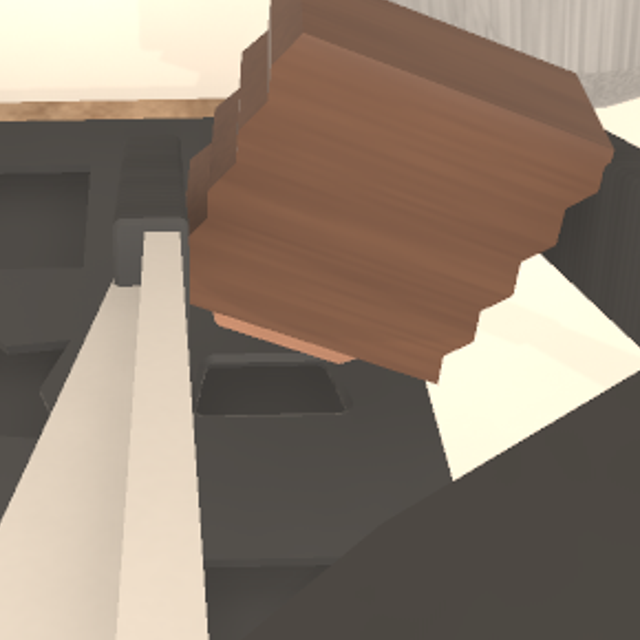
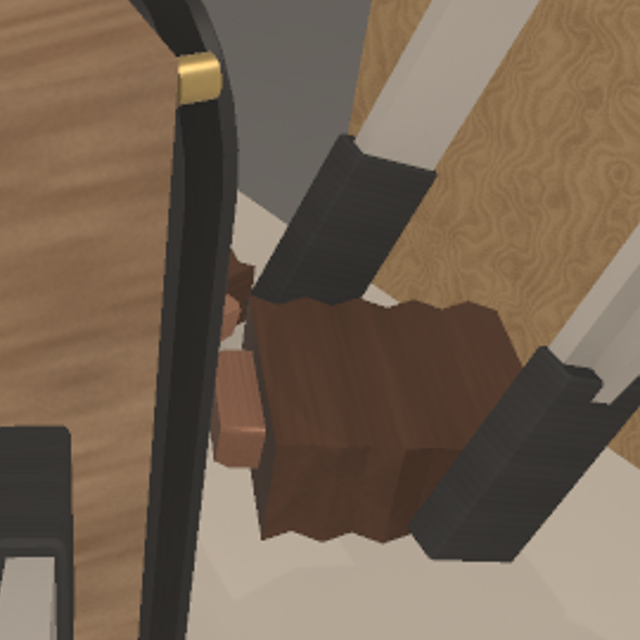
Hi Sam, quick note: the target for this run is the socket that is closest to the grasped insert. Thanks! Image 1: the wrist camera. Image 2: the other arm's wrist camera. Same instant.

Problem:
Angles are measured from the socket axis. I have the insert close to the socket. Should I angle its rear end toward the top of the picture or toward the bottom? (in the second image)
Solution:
Top
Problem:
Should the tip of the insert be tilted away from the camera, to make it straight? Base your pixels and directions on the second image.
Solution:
No
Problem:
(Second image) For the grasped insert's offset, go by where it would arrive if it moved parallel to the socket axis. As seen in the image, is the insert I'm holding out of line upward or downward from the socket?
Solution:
downward
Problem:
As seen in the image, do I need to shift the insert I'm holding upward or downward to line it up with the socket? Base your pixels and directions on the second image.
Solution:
upward
